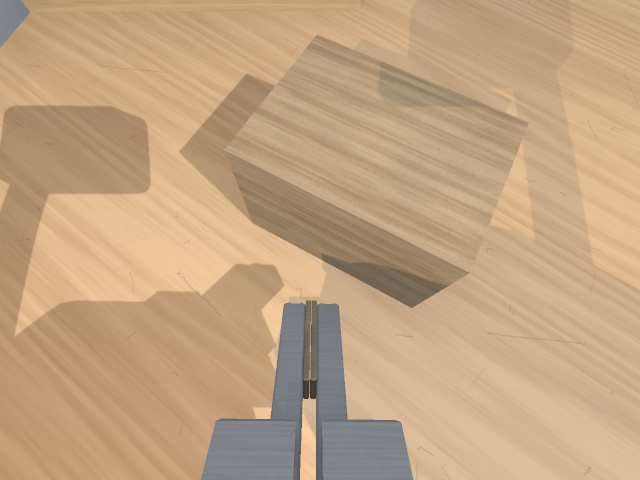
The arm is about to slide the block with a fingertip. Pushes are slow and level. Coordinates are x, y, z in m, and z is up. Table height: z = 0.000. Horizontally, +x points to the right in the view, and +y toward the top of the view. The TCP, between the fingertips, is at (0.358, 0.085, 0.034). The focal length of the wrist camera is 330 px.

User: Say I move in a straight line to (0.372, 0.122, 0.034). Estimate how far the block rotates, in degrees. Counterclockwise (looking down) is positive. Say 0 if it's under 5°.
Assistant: 0
